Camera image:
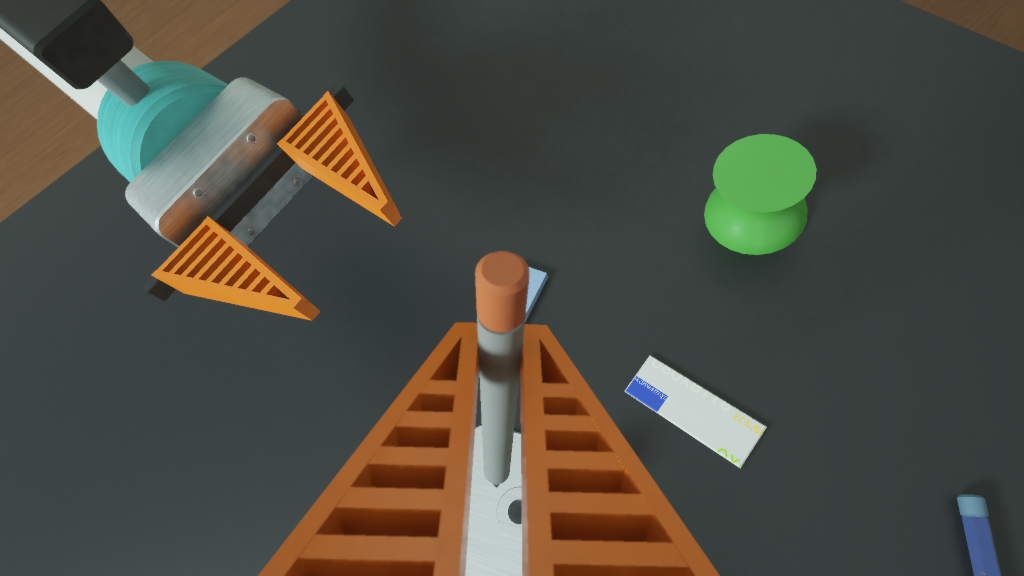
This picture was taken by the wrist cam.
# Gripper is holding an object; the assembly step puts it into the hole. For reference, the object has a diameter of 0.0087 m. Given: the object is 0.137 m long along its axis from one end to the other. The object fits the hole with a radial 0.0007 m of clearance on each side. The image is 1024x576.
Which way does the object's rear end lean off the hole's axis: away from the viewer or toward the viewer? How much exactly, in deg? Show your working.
Leading end at (496, 486)
50 mm back along its center line: (497, 443)
If it were straight, that would be at (445, 467)
The difference has a component of 38.9 px toward the viewer
At about 3.23 px/mm, that's 38.9 / 3.23 = 12.0 mm
Its rear end leans asin(12.0 / 50) = 14° that way, so its leading end points away from the viewer
=> 14° toward
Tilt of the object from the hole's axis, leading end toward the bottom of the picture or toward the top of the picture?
down
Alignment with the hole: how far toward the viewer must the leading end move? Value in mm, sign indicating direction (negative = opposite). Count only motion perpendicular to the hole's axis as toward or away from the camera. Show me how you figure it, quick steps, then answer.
Leading end at (496, 486), hole at (519, 511)
Gap along the axis ≈ 43.0 mm
Pushed straight in, it lands at (525, 497)
Its miss has a component of 2.0 px toward the viewer
Scale that way ≈ 2.25 px/mm
Offset = 2.0 / 2.25 = 0.9 mm
=> -0.9
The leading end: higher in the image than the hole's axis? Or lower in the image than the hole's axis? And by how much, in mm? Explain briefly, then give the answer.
Leading end at (496, 486), hole at (519, 511)
Gap along the axis ≈ 43.0 mm
Pushed straight in, it lands at (525, 497)
Its miss has a component of 15.6 px toward the top of the picture
Scale that way ≈ 2.45 px/mm
Offset = 15.6 / 2.45 = 6.4 mm
=> 6.4 mm higher
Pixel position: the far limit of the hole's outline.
(508, 508)
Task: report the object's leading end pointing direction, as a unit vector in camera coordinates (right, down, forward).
[-0.03, 0.54, 0.84]
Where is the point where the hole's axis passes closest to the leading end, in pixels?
(488, 503)
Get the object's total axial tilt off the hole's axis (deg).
19
